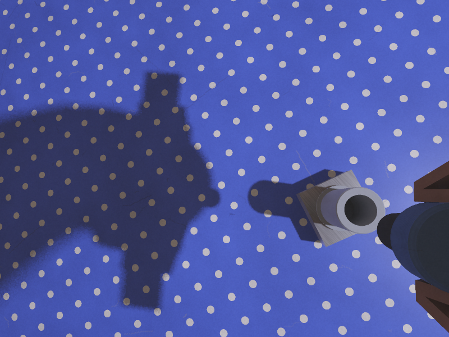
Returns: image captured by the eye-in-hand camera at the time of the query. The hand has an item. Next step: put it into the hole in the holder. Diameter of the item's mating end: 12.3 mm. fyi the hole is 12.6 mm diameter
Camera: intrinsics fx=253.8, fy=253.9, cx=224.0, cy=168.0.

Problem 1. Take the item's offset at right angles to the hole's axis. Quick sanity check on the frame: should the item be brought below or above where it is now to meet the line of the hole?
Above
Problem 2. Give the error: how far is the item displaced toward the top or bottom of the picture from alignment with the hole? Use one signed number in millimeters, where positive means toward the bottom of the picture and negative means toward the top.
+5.1 mm
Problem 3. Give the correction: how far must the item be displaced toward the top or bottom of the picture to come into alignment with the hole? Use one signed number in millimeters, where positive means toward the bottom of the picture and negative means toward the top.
-5.1 mm
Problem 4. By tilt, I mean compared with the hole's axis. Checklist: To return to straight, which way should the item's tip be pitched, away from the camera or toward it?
The tip should be pitched 4° toward the camera.
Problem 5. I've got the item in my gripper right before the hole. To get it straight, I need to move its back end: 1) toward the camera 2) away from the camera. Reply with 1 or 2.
2
